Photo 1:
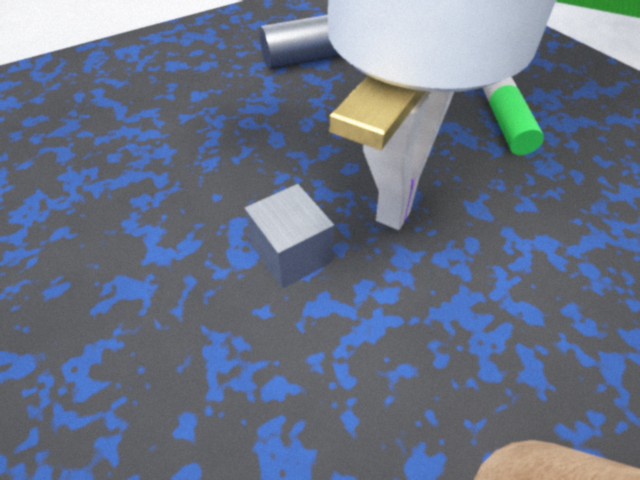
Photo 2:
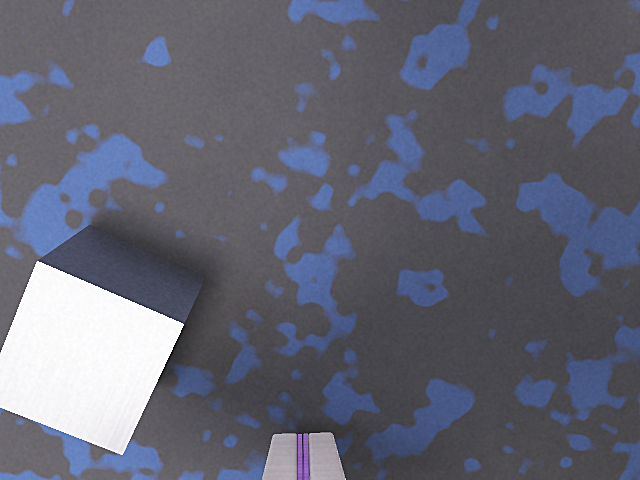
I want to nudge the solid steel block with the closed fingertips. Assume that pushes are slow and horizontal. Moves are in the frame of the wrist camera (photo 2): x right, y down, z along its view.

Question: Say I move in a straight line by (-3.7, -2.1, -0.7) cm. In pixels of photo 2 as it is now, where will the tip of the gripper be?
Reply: (109, 364)

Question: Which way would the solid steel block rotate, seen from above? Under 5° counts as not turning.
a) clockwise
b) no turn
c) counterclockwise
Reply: a
